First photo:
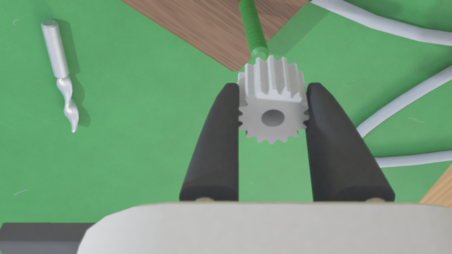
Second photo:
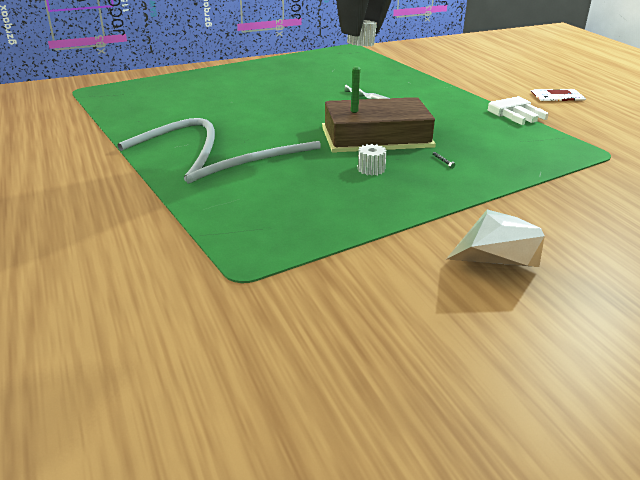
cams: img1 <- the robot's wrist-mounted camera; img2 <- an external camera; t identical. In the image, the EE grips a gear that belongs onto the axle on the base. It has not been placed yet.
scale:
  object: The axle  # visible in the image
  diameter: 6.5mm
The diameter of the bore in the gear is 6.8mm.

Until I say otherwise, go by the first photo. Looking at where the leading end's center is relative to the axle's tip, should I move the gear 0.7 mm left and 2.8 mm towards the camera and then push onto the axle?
Not yet. That move goes the wrong way. Swing the gear's tail end 7 deg right, pivoting on its leading end. Move the gear 0.7 mm left and 2.8 mm away from the camera. Then guide it straight on.
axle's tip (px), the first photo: [260, 56]
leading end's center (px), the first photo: [270, 83]
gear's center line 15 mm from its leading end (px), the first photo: [272, 114]
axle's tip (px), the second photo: [356, 66]
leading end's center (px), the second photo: [360, 43]
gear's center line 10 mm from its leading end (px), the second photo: [362, 30]
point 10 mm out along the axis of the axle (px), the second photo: [357, 54]
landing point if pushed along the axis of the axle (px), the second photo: [359, 67]
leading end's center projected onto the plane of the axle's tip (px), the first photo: [261, 49]
